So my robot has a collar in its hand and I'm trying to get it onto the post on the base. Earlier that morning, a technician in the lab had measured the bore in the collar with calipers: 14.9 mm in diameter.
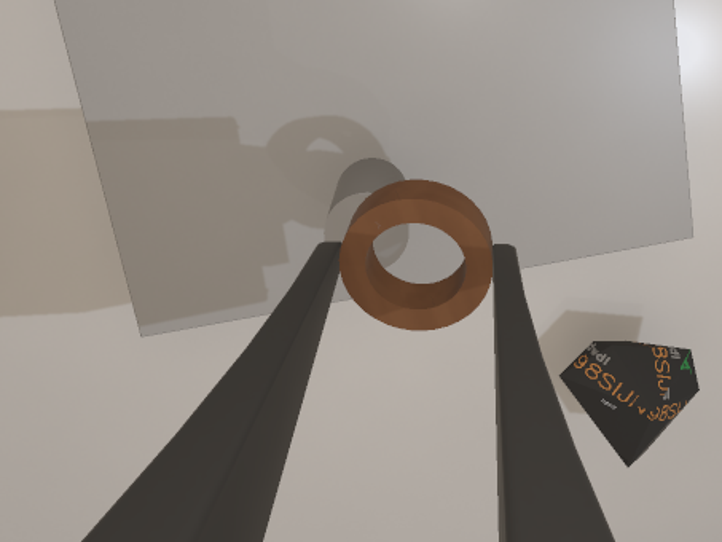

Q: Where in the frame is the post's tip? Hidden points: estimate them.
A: x=366, y=232
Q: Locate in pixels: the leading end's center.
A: x=419, y=243
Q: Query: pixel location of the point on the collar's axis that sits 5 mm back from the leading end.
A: x=416, y=262
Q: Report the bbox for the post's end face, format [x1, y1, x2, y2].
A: [324, 192, 409, 272]
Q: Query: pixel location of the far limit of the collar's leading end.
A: x=418, y=303
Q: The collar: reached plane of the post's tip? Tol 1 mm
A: no
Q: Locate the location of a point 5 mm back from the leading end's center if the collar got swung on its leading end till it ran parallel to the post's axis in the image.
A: x=420, y=257
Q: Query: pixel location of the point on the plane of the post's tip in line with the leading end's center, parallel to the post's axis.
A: x=418, y=220
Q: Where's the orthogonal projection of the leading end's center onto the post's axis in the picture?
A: x=363, y=257
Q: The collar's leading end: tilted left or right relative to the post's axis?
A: right
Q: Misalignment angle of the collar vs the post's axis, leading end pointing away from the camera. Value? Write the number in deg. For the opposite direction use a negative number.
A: -10
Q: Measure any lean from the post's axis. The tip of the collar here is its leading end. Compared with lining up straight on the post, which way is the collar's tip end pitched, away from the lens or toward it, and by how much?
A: Toward the lens, 10°
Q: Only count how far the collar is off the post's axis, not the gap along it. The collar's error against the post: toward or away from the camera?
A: Toward
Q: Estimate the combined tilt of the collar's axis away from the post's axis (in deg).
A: 12°
